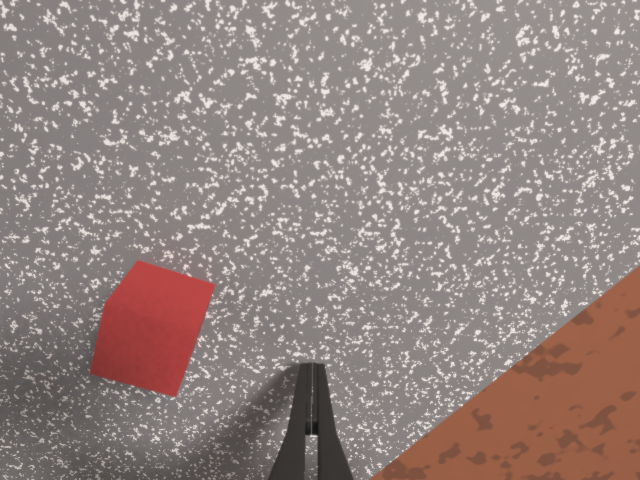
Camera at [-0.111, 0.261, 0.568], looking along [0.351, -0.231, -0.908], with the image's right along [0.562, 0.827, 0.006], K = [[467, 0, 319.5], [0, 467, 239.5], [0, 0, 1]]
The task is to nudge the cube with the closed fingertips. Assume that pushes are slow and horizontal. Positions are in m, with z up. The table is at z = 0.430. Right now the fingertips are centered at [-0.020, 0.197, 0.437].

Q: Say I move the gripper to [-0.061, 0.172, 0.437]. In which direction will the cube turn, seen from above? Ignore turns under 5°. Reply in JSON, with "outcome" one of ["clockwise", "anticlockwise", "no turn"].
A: {"outcome": "no turn"}

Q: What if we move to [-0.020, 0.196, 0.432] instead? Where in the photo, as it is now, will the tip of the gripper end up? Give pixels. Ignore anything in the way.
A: [311, 360]

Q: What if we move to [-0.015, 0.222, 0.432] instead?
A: [379, 338]

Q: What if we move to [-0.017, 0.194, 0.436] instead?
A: [311, 377]
